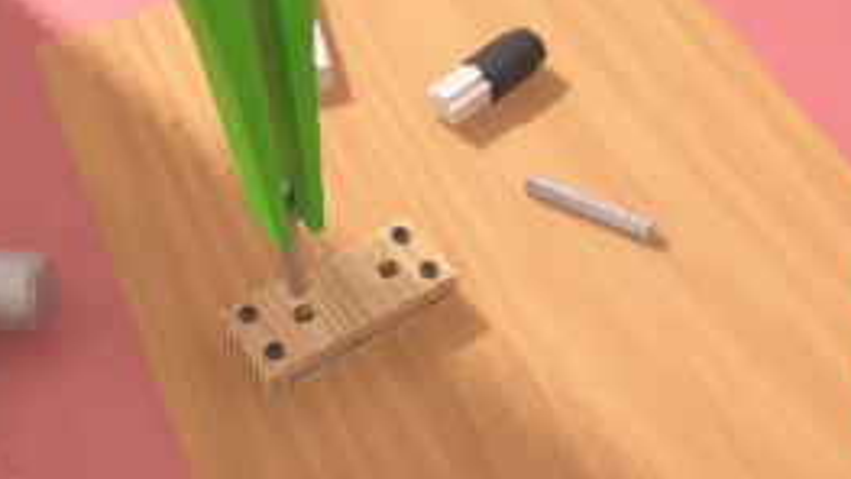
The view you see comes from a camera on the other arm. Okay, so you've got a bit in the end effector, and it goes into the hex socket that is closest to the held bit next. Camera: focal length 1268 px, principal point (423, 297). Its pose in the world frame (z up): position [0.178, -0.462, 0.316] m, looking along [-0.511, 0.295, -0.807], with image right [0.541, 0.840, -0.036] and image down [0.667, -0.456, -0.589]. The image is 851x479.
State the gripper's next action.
It's lined up and straight, so push it straight in.

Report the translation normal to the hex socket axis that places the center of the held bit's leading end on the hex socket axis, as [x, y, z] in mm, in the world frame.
[0.0, 0.0, 0.0]

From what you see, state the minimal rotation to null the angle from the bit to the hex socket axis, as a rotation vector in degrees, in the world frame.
[0, 0, 0]

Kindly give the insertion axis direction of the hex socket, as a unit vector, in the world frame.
[0.00, 0.00, -1.00]

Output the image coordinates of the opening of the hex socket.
(303, 313)

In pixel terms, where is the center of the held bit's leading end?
(298, 289)

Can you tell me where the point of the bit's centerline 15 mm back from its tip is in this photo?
(291, 251)

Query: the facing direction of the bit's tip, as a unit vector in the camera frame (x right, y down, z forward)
[0.04, 0.59, 0.81]

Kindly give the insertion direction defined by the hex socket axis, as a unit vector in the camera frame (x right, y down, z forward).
[0.04, 0.59, 0.81]

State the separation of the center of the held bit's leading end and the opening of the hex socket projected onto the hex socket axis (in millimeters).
10.4 mm

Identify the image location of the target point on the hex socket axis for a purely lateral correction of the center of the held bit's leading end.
(298, 289)

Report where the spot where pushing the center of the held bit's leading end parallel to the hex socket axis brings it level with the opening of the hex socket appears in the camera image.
(303, 313)
